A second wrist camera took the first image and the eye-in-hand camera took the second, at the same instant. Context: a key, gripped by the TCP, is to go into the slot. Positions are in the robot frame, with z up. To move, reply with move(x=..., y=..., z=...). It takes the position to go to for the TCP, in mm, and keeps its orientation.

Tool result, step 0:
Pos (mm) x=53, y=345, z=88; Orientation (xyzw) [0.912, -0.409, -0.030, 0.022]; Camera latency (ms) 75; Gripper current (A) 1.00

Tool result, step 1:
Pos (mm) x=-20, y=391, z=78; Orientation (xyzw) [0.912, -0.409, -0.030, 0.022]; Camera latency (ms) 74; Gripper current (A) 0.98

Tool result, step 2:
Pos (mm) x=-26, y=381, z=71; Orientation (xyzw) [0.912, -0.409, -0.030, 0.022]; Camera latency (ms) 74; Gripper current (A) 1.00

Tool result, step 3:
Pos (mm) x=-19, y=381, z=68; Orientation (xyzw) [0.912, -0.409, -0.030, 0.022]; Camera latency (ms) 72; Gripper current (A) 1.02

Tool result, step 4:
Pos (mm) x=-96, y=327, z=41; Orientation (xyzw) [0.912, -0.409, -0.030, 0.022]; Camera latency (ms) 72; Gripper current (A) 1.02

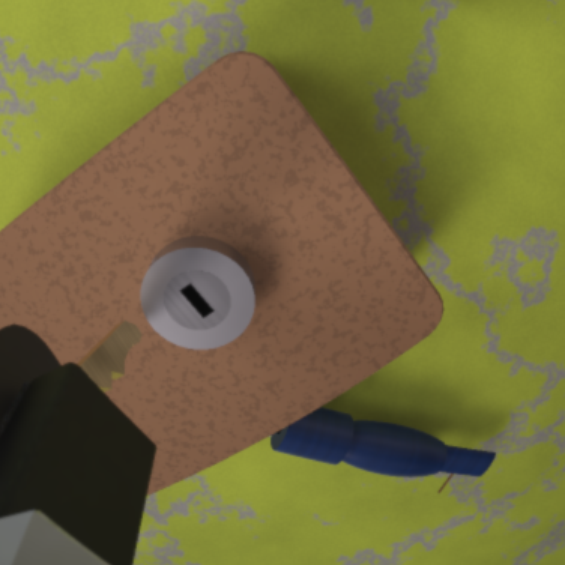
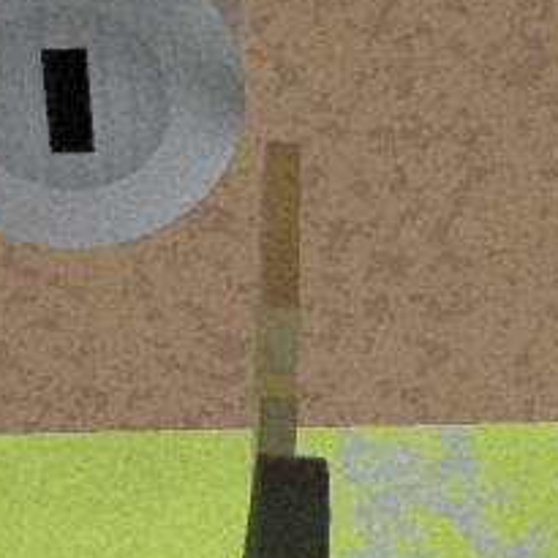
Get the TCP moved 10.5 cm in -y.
move(x=-96, y=222, z=41)
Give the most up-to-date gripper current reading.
1.02 A
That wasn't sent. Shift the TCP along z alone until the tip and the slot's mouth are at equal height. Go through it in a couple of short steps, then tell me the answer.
Now at x=-96, y=327, z=41
Move by x=0, y=0, z=-3
x: -96 + 0 = -96
y: 327 + 0 = 327
z: 41 - 3 = 38
Final answer: move(x=-96, y=327, z=38)
